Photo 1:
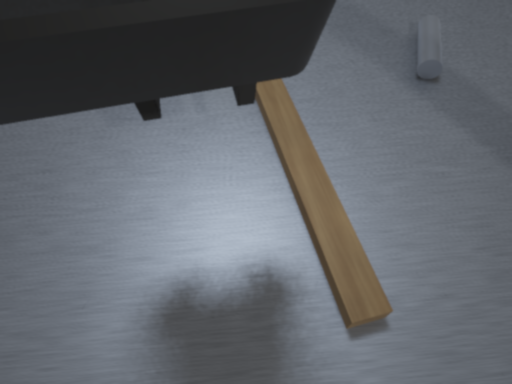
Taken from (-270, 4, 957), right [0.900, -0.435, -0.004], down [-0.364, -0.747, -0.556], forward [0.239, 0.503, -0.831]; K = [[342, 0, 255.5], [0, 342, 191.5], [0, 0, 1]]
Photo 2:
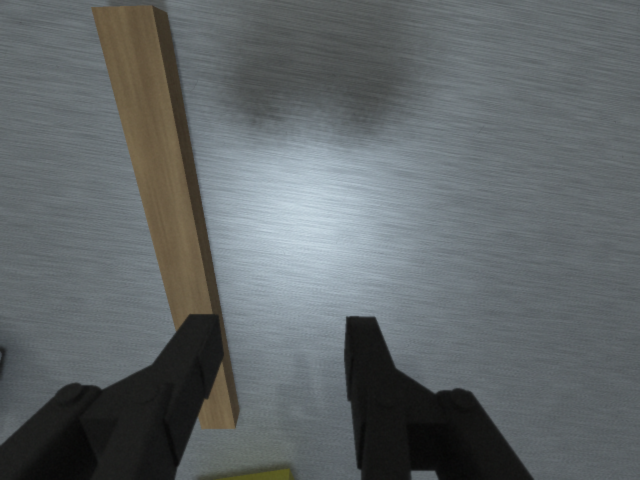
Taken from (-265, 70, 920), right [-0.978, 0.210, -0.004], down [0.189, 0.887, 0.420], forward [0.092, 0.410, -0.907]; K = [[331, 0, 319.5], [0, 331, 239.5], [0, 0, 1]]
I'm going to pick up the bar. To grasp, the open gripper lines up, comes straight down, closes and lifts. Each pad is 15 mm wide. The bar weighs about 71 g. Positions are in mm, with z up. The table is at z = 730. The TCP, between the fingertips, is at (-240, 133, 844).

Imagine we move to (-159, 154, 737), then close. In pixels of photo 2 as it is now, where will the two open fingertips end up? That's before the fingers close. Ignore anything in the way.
(157, 267) and (214, 268)

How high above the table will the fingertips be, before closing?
7 mm

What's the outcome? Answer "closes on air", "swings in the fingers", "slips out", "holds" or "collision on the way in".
holds

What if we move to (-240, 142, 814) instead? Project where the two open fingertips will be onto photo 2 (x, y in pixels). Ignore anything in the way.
(250, 301) and (344, 302)

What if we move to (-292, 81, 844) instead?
(375, 110) and (543, 112)

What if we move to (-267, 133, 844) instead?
(311, 319) and (437, 321)

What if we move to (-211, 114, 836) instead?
(117, 283) and (237, 284)

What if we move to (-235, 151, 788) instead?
(258, 287) and (335, 288)
